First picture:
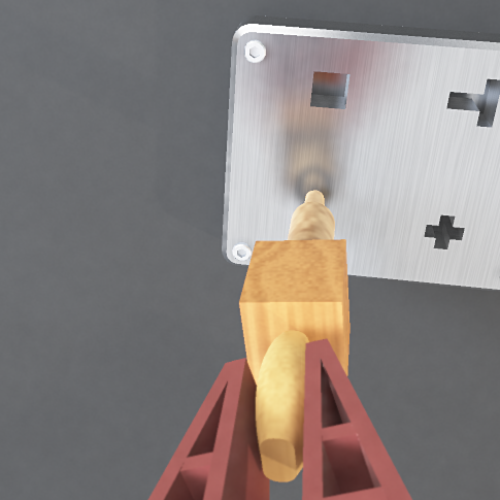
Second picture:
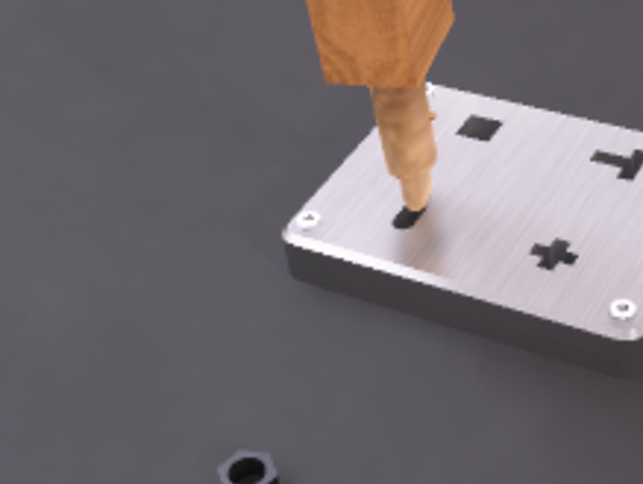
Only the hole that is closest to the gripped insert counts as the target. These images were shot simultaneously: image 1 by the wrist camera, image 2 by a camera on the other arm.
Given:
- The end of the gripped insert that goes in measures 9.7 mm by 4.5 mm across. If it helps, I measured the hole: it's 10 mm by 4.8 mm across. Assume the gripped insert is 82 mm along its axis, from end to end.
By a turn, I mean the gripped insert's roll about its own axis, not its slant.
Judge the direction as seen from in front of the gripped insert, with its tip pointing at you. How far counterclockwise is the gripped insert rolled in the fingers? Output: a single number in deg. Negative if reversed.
12
